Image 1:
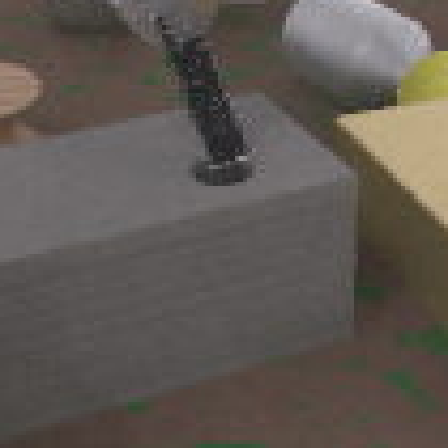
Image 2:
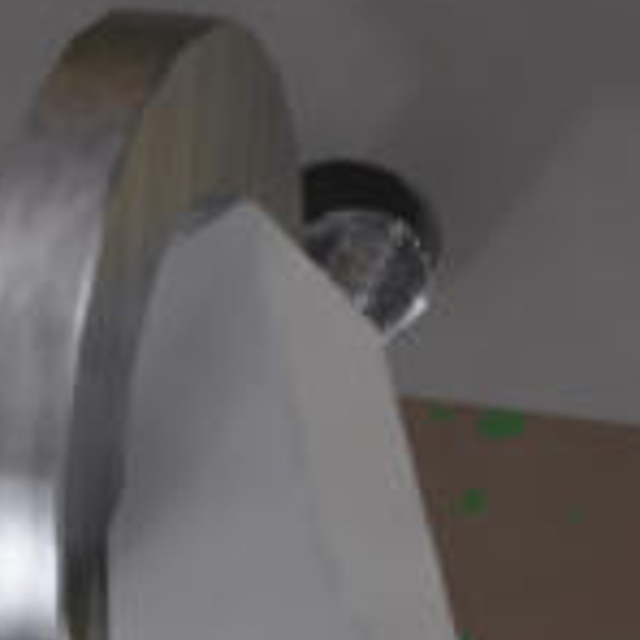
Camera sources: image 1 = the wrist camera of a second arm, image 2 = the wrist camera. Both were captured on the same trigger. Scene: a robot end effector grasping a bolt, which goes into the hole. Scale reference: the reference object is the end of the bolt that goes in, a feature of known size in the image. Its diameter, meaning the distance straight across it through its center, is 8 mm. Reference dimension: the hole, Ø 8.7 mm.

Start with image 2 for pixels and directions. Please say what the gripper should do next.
Swing the bolt's rear end 13° to the right and 27° away from the viewer, pivoting on its tip. Move the bolt 1.4 mm to the left and 1.3 mm toward the viewer. Then slide it straight in.
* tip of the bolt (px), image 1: [231, 162]
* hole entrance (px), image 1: [220, 170]
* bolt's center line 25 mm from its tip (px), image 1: [173, 13]
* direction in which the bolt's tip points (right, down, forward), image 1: [0.36, 0.92, 0.12]
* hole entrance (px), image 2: [348, 232]
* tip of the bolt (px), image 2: [363, 277]
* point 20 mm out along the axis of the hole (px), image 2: [292, 467]
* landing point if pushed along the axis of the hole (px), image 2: [368, 256]
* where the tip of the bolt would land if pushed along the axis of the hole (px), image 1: [231, 172]

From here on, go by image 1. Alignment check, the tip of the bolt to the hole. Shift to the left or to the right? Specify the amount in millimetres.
left, 1.7 mm
